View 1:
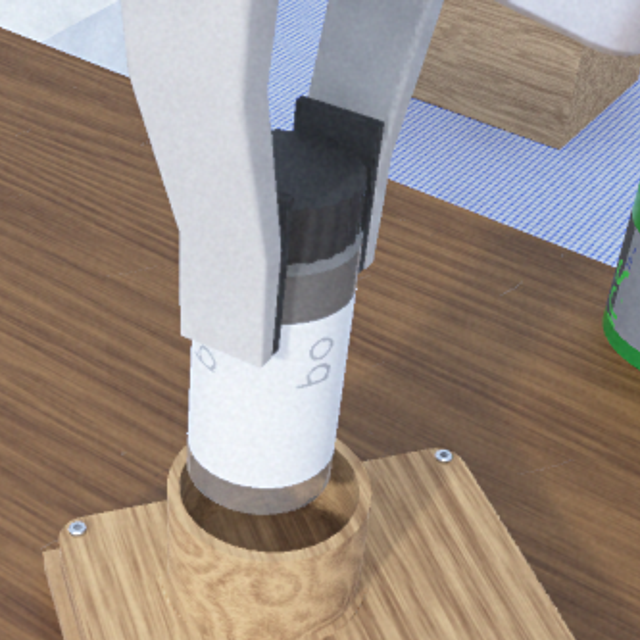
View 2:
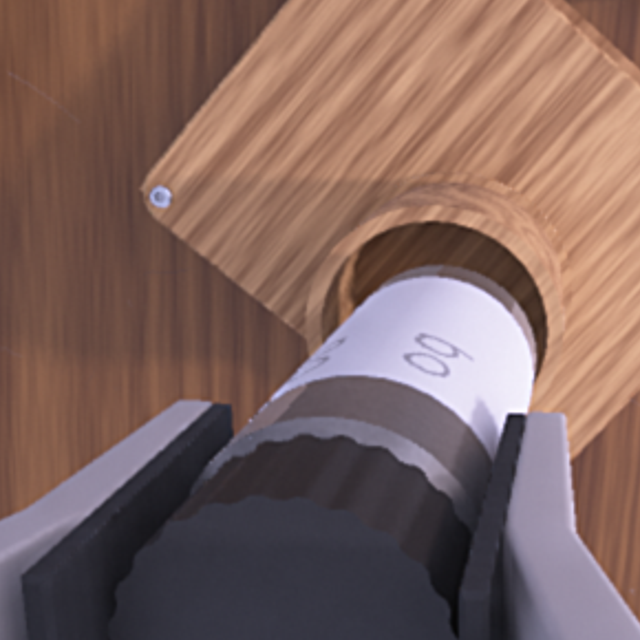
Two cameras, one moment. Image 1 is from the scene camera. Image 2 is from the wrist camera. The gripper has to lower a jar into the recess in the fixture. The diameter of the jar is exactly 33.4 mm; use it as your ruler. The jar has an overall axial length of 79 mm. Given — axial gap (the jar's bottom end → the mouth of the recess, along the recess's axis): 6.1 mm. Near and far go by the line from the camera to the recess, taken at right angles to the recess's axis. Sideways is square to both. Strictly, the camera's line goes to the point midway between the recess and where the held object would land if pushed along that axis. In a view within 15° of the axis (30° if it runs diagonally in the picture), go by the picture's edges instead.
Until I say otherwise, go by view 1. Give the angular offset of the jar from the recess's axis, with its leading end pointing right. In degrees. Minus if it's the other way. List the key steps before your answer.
Leading end at (258, 471)
50 mm back along its center line: (274, 292)
If it were straight, that would be at (268, 297)
The difference has a component of 5.6 px right
At about 4.82 px/mm, that's 5.6 / 4.82 = 1.2 mm
Its rear end leans asin(1.2 / 50) = 1° that way, so its leading end points left
So: -1

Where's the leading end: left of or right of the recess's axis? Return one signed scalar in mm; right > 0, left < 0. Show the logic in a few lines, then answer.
Leading end at (258, 471), recess at (269, 486)
Gap along the axis ≈ 6.1 mm
Pushed straight in, it lands at (256, 489)
Its miss has a component of 11.8 px left
Scale that way ≈ 4.25 px/mm
Offset = 11.8 / 4.25 = 2.8 mm
So: -2.8

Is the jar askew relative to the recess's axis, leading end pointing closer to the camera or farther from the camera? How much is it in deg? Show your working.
If it were straight, the jar would be seen about 46° from end-on
It's seen about 48° from end-on
Its rear end leans 48 - 46 = 2° farther from the camera, so its leading end points closer to the camera
So: closer, 2°

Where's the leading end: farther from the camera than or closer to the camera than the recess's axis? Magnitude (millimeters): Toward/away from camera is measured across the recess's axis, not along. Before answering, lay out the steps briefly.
View 1: leading end at (258, 471), recess at (269, 486)
View 2: leading end at (445, 351), recess at (434, 331)
Let g be the gap along the axis, d the offset away from view 1's camera, and s the offset to the right in view 1
s ≈ -2.8 mm
In view 1 it looks 3.3 mm out along the axis: 0.71 g + 0.7 d = 3.3
In view 2 it looks 3.1 mm across the axis (right is positive): -0.61 d - 0.79 s = 3.1
Solving: g = 6.1 mm, d = -1.5 mm
So: closer, 1.5 mm
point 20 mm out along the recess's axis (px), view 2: (417, 371)
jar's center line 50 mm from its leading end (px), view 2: (371, 491)
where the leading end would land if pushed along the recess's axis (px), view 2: (449, 340)
